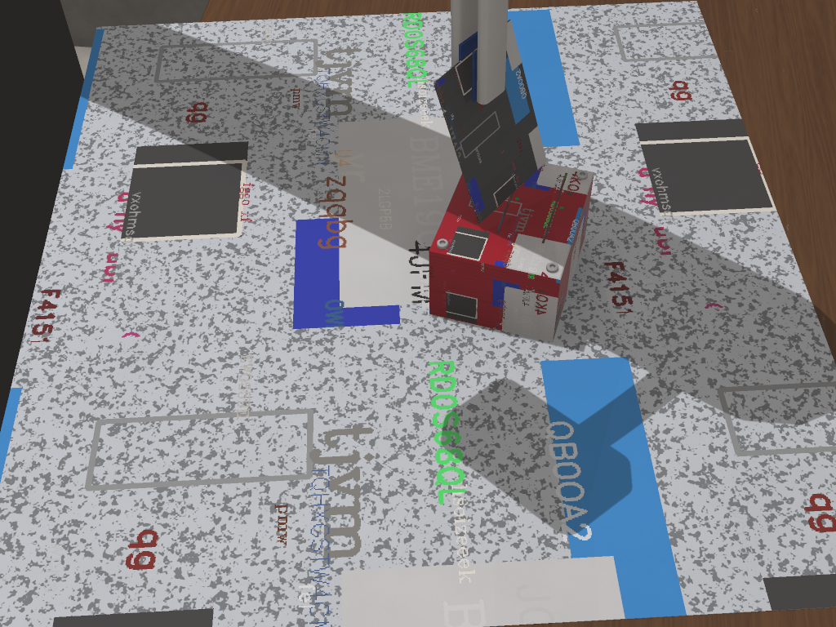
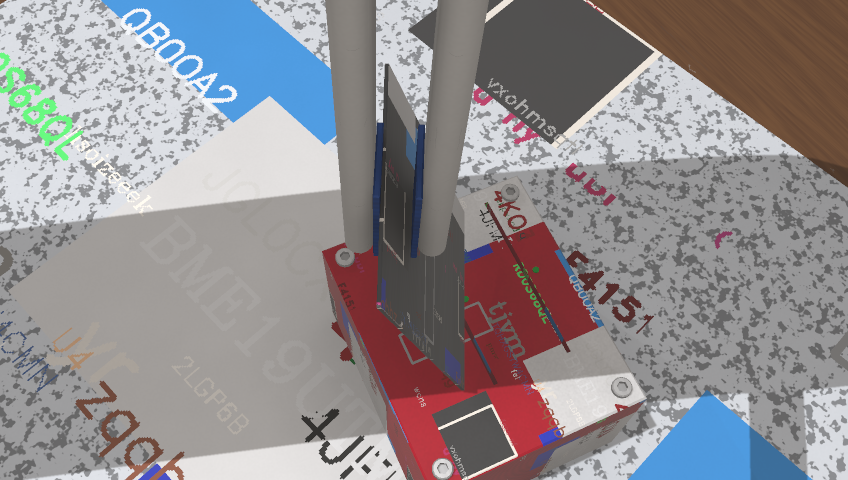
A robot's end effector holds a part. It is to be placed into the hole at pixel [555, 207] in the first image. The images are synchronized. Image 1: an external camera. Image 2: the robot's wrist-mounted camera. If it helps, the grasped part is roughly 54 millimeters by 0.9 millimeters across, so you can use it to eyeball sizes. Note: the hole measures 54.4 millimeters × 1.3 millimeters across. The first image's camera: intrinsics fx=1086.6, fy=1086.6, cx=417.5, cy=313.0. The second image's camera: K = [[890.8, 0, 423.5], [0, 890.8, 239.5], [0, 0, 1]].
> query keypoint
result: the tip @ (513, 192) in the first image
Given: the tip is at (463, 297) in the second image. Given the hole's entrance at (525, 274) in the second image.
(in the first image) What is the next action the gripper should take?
Swing the part's tail end 16° to the right and 3° toward the viewer, pivoting on its tip. Turn it 26° anticlockwise, as seen from its tail end. Move the part 0.0221 m to the right and 0.0025 m toward the viewer. Then slide it straight in.
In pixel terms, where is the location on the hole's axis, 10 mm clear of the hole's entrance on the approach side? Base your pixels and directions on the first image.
(556, 192)
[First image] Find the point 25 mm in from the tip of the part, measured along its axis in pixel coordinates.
(502, 154)
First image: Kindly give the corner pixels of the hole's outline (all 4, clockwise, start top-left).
(565, 174), (567, 174), (544, 242), (542, 241)
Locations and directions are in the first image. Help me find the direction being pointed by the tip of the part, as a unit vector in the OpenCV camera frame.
[0.28, 0.69, 0.67]
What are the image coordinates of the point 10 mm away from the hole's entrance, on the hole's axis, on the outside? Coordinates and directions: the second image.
(529, 259)
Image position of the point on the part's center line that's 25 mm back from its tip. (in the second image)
(445, 271)
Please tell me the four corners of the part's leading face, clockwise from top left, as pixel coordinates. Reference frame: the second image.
(461, 216), (464, 215), (464, 385), (461, 385)
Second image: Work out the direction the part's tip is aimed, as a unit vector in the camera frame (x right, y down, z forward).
[0.23, 0.34, 0.91]
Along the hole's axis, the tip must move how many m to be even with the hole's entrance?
0.0059 m
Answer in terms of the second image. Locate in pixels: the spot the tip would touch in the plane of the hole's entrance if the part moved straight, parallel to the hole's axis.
(461, 305)
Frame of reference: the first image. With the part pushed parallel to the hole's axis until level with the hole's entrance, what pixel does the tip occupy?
(512, 200)
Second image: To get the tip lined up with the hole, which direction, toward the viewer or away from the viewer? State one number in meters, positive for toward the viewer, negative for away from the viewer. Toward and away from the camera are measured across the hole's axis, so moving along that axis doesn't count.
-0.0148
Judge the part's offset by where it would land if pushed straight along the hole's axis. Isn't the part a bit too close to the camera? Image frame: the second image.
Yes
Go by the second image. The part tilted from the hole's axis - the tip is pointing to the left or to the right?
Right
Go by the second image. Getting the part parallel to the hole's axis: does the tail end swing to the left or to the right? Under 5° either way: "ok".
Right
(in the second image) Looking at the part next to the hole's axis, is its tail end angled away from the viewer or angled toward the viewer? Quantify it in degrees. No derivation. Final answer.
Toward, 10°
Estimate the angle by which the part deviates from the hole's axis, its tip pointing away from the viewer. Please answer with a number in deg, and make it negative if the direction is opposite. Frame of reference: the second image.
10
